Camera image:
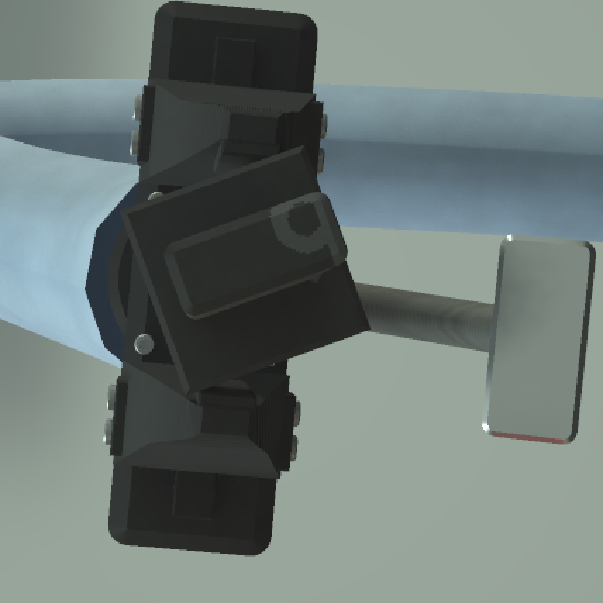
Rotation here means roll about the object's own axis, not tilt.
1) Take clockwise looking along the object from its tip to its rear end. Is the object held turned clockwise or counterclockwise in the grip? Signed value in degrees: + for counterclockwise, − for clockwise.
25

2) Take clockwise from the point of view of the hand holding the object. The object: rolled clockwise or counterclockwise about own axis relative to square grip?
clockwise

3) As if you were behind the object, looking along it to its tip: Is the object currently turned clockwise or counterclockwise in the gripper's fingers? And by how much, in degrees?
clockwise, 25 degrees

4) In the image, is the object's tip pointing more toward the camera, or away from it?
toward

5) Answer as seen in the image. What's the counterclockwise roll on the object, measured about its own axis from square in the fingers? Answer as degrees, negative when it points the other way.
25
